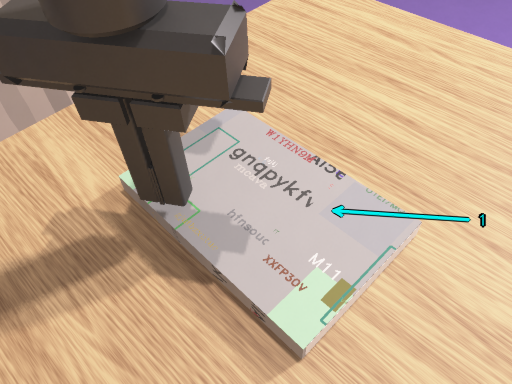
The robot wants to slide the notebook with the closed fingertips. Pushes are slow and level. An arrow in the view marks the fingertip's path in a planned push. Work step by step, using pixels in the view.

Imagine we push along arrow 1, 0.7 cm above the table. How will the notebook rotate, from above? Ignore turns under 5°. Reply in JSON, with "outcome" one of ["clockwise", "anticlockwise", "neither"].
Center of mass: (260, 204)
Path: (468, 219) to (334, 210)
Looking along the push, its line passes 0.2 cm left of the center of mass.
The fingertip meets that side 51° from head-on, so it slides along it, and the force ends up left of the center of mass.
That turns it clockwise.
Answer: {"outcome": "clockwise"}
